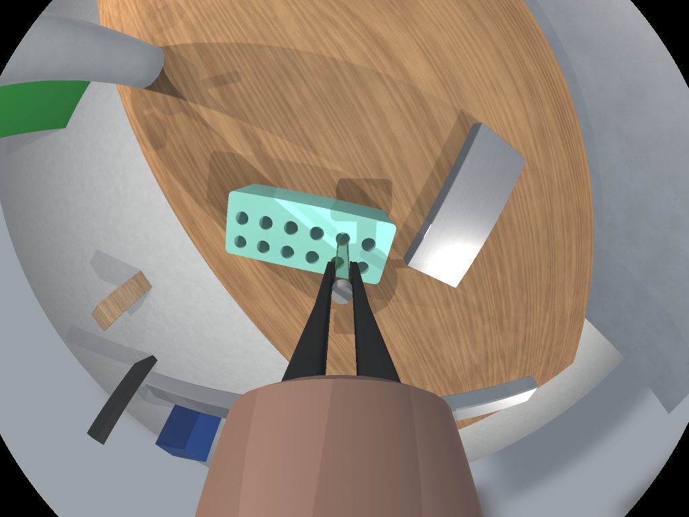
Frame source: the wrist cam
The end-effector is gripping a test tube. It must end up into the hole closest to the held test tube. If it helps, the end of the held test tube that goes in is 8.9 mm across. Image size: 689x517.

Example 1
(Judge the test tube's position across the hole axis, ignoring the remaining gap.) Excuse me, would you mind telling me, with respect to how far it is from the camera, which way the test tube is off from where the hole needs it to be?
Too far from the camera

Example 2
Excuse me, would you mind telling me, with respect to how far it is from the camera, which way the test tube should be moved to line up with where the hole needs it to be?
Nearer the camera
